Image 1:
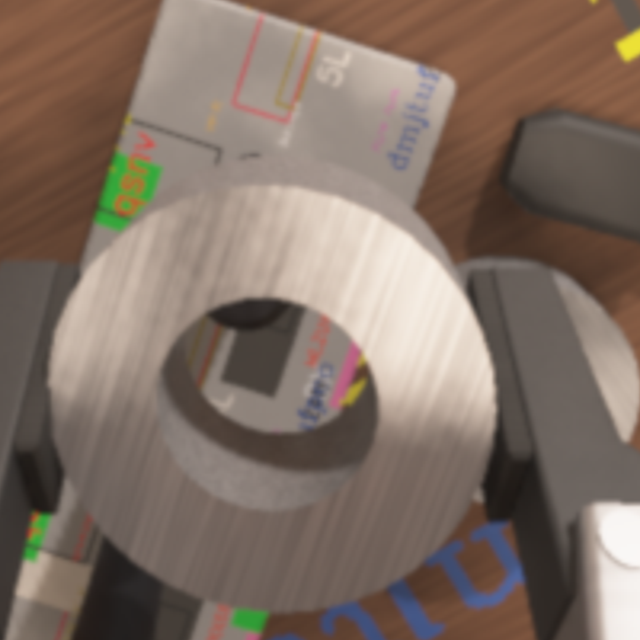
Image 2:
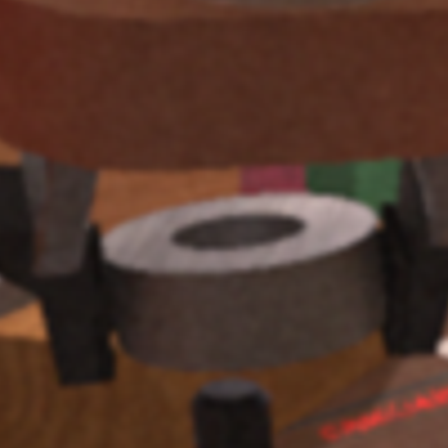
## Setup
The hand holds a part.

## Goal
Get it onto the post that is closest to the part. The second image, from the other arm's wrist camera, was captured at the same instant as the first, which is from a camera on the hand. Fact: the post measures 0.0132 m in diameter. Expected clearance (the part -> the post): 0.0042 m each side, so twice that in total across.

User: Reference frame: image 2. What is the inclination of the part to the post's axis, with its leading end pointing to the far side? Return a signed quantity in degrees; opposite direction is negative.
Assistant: 1
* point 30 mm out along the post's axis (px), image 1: (232, 393)
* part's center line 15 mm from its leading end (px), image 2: (239, 234)
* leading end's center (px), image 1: (277, 342)
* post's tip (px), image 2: (229, 387)
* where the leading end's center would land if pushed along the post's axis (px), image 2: (257, 390)
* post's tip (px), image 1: (243, 286)
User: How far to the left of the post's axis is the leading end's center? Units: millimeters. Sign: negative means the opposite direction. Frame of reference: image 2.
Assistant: -4.6
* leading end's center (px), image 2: (253, 327)
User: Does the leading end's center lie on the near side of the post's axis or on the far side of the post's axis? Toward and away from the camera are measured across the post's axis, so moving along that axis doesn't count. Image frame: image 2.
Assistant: near side
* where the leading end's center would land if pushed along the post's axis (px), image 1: (277, 309)
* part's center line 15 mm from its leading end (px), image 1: (267, 402)
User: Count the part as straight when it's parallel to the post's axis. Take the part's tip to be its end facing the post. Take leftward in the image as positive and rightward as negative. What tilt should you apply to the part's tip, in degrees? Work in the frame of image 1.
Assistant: 4°
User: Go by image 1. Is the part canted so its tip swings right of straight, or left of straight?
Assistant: Right
